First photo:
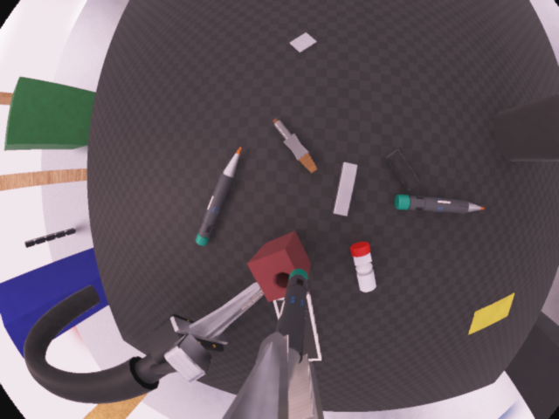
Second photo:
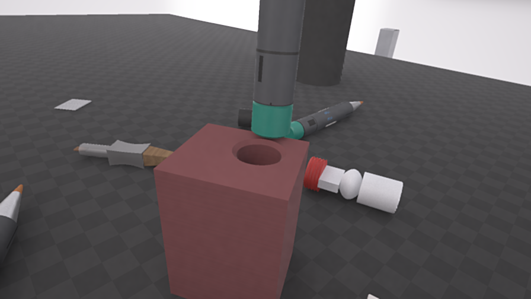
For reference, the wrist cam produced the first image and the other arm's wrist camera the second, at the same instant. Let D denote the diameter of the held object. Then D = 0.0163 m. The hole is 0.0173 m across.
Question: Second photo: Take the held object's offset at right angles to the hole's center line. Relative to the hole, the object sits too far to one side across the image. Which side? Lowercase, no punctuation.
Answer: right
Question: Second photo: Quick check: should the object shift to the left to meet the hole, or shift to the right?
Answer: It should shift to the left.
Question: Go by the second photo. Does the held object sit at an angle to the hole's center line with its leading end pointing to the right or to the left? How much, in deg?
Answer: Left, 1°
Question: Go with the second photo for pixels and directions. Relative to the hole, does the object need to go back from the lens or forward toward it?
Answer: Forward toward the lens, 15 mm.
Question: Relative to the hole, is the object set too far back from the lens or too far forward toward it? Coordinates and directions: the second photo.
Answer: Too far back from the lens, 15 mm.
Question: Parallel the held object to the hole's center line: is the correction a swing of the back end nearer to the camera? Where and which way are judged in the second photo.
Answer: Yes
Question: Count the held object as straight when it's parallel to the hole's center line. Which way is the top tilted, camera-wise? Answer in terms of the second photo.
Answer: Away from the camera.
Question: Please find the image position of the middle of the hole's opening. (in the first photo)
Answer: x=283, y=281
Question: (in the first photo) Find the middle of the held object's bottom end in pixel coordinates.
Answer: x=298, y=276
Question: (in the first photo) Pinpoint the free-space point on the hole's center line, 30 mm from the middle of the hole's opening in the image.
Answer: x=276, y=298
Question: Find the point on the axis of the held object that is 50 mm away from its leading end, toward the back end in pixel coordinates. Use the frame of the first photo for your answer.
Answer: x=294, y=305
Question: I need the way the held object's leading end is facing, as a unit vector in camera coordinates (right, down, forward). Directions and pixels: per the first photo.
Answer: [0.11, -0.10, 0.99]
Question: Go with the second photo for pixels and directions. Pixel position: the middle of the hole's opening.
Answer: x=259, y=151
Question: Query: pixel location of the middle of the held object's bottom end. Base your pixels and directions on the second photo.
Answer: x=270, y=132
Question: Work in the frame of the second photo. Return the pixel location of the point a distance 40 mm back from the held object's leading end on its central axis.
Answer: x=279, y=30
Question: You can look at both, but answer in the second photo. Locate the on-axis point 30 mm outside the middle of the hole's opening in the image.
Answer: x=264, y=71
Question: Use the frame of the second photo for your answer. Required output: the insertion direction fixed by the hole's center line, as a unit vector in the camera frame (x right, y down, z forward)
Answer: [-0.06, 0.87, 0.48]
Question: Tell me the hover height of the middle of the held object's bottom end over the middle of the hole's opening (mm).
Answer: 1 mm
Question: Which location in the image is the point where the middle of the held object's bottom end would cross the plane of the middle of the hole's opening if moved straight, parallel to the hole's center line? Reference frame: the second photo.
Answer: x=270, y=134
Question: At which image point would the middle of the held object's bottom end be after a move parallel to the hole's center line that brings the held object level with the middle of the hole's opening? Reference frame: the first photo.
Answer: x=298, y=276
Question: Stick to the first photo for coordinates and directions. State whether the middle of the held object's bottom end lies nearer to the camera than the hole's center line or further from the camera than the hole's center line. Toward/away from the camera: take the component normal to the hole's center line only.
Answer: Nearer
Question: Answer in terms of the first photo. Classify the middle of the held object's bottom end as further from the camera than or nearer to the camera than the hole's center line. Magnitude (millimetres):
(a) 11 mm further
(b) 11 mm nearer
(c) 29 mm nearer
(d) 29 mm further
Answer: b
